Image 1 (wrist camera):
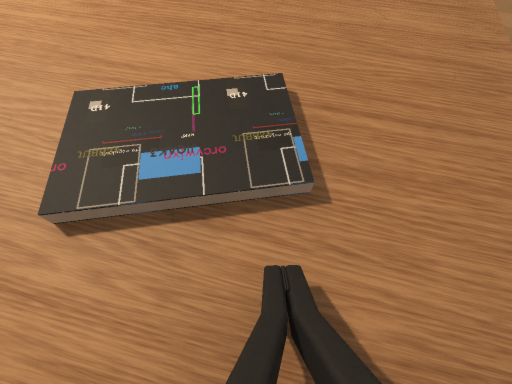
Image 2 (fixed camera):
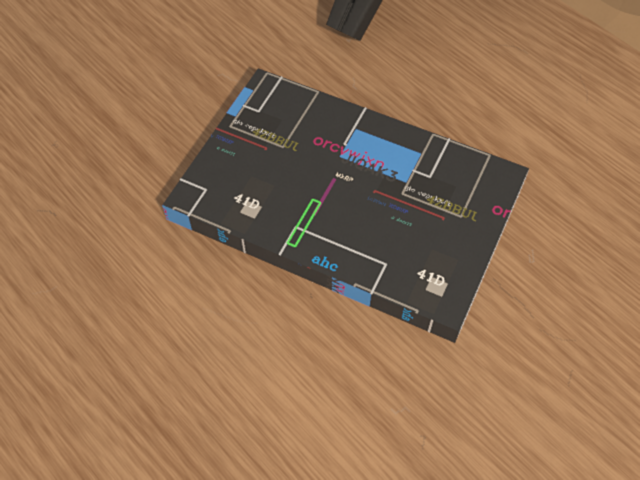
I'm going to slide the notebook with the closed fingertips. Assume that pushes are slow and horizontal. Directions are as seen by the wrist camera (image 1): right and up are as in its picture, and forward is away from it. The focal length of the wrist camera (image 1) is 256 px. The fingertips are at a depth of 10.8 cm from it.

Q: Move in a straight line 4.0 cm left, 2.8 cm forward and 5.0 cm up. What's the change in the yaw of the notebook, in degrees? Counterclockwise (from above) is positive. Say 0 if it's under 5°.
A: 0
